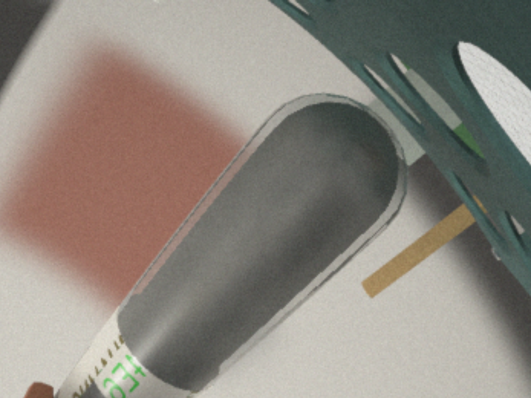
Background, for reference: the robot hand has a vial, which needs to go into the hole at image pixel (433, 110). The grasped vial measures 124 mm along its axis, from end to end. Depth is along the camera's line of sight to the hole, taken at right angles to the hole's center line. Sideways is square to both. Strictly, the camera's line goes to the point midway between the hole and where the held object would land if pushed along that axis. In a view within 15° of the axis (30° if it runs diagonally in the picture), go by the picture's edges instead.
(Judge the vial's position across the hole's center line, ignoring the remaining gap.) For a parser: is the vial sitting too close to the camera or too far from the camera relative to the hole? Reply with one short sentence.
It is too close to the camera.

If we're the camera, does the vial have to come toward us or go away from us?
away from us

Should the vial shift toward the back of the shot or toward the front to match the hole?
Toward the back

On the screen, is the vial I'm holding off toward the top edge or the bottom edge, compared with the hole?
top

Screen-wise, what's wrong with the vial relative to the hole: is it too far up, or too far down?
It's too far up on the screen.

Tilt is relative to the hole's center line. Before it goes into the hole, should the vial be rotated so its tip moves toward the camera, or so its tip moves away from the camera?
It should be rotated so its tip moves away from the camera.

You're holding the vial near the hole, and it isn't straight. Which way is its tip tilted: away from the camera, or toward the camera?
toward

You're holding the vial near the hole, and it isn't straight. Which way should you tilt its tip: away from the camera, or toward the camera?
away

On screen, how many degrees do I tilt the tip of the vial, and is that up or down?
4°, down
